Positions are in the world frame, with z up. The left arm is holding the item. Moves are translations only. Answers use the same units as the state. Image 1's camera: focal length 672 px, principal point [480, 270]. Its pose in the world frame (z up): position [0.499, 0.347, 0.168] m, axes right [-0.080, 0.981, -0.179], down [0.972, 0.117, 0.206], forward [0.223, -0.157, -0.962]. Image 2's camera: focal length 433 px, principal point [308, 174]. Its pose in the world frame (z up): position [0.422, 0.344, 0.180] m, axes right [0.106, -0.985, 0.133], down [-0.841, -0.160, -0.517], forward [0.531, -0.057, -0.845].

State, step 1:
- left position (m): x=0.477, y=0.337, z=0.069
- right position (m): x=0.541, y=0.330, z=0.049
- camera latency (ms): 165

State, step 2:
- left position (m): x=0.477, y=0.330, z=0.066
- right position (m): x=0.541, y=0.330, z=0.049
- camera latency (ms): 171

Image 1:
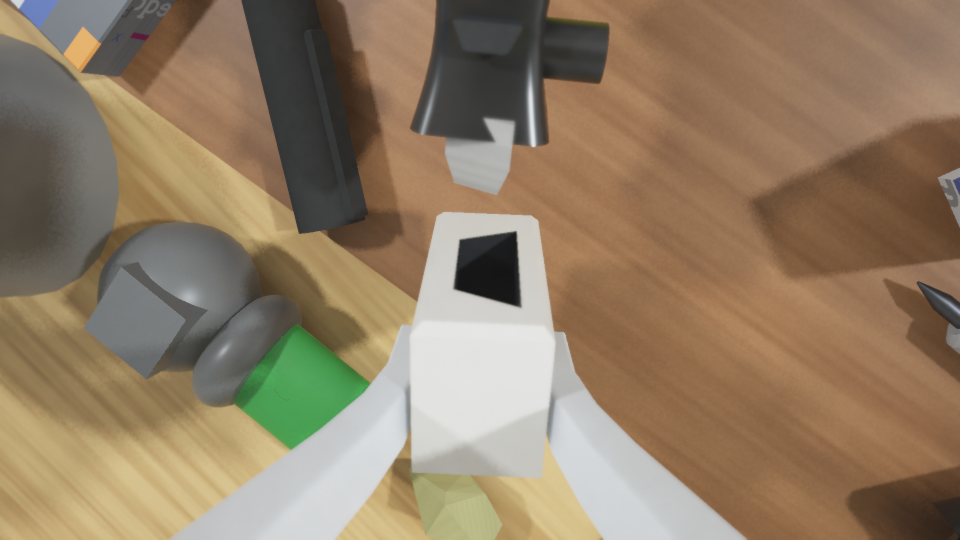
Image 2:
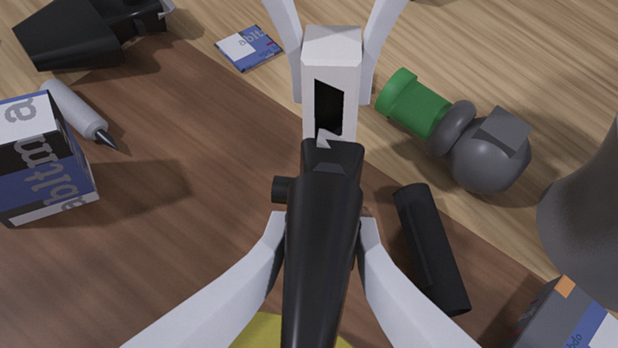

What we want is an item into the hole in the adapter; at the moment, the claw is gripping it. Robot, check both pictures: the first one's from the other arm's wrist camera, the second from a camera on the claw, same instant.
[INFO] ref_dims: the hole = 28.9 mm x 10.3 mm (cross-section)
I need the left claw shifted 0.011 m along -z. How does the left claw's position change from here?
x=0.000, y=0.000, z=-0.011
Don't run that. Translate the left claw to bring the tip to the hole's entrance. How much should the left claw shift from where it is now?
x=0.015, y=0.003, z=0.003
